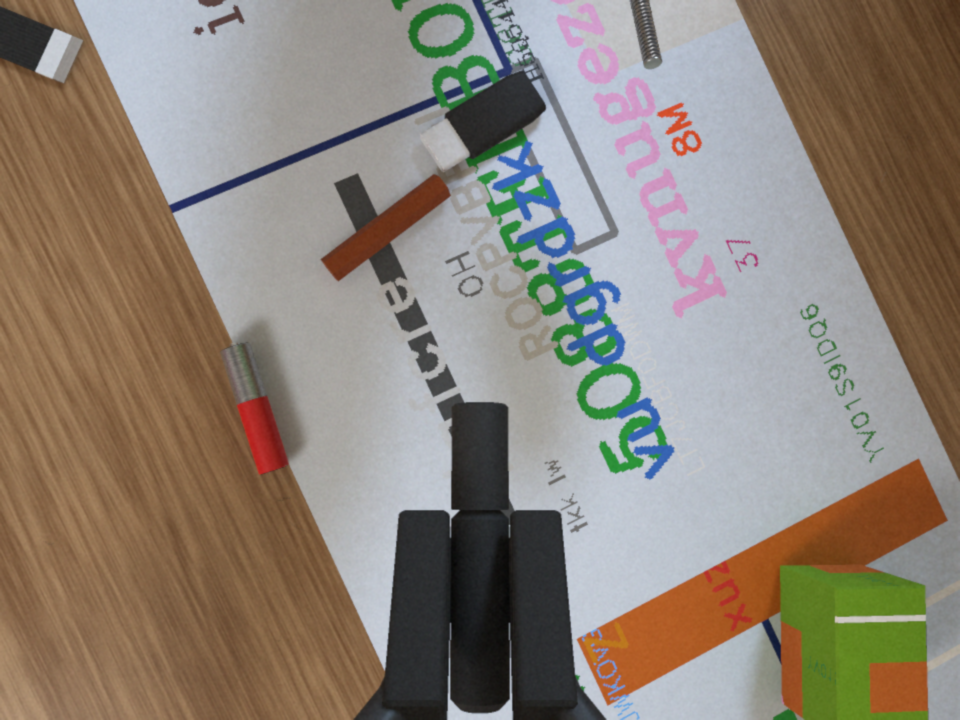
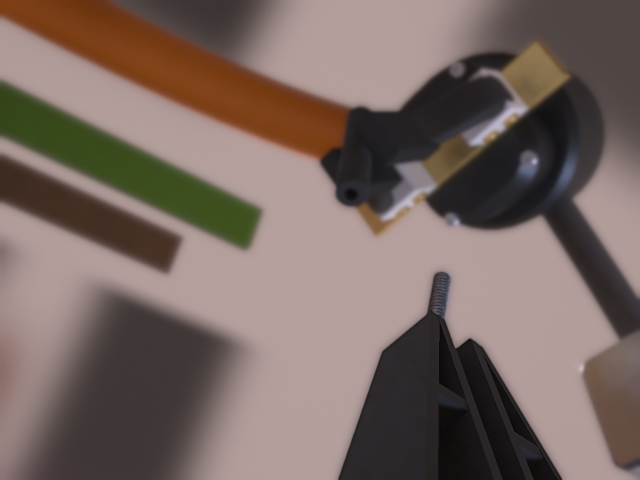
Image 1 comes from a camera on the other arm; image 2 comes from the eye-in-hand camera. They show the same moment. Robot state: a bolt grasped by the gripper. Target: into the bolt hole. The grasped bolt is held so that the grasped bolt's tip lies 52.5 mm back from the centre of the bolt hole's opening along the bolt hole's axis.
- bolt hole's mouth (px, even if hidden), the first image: (480, 404)
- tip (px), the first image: (653, 64)
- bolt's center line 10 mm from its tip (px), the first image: (641, 8)
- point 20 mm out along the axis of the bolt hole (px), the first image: (480, 269)
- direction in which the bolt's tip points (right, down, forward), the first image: [0.14, 0.96, -0.23]
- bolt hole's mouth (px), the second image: (351, 194)
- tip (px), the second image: (442, 277)
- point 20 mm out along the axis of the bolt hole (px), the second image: (344, 245)
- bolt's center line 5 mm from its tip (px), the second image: (438, 299)
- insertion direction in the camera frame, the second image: [0.11, -0.60, 0.79]
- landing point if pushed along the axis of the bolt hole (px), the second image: (433, 122)
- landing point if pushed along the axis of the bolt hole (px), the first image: (666, 404)

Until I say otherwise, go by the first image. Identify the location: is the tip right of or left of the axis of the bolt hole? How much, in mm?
right, 27 mm

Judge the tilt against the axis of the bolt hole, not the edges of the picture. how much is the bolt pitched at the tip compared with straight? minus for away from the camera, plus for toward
+3°

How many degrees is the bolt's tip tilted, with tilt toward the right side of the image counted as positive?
8°

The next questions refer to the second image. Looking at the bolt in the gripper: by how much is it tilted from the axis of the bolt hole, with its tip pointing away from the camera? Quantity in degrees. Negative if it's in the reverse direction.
-4
